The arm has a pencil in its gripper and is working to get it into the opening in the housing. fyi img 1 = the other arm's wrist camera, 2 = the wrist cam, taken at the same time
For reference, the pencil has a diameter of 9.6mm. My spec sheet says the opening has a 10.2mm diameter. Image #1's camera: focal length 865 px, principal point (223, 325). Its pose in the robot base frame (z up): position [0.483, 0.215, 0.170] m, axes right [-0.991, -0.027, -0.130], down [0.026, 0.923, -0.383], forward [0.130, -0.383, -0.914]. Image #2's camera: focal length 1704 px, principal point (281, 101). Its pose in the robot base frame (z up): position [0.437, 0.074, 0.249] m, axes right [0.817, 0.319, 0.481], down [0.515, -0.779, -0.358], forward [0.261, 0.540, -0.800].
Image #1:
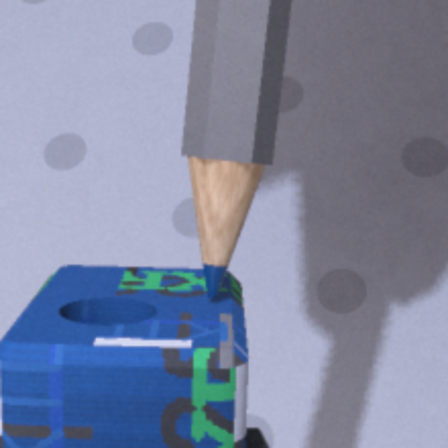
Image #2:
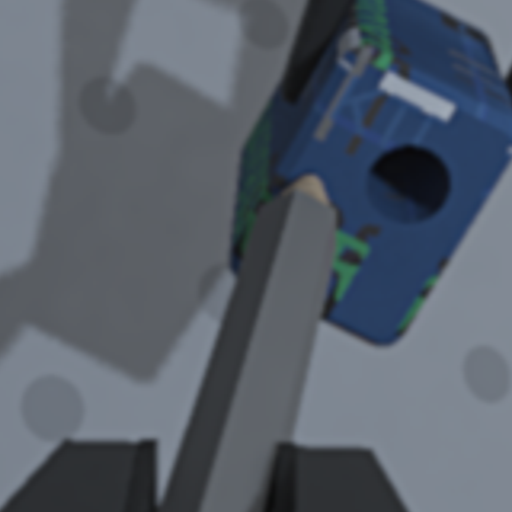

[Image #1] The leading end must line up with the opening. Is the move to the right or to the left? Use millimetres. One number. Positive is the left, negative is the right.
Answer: 11
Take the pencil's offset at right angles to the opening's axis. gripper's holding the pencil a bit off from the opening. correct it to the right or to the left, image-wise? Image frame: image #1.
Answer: to the left
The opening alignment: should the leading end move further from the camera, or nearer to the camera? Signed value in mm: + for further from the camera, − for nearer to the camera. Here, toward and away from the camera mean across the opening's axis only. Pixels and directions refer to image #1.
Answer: -3
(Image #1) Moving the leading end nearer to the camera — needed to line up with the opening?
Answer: Yes
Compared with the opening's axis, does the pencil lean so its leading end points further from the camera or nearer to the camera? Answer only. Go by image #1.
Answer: Nearer
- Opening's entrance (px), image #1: (108, 310)
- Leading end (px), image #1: (212, 296)
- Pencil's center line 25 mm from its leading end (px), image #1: (237, 56)
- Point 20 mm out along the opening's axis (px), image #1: (106, 112)
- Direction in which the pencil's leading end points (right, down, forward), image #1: [-0.11, 0.97, 0.20]
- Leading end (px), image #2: (313, 174)
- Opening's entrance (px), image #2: (408, 184)
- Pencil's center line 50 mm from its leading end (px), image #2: (250, 396)
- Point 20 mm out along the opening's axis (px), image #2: (418, 253)
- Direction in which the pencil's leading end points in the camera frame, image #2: [0.13, -0.37, 0.92]
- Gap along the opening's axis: 1 mm
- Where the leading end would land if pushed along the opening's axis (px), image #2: (313, 171)
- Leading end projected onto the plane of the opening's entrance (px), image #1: (211, 303)
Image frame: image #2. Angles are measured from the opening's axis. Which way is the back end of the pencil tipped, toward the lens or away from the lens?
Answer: Away from the lens
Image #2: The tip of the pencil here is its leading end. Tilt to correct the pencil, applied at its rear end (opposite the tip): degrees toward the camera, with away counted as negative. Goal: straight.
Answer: 2°
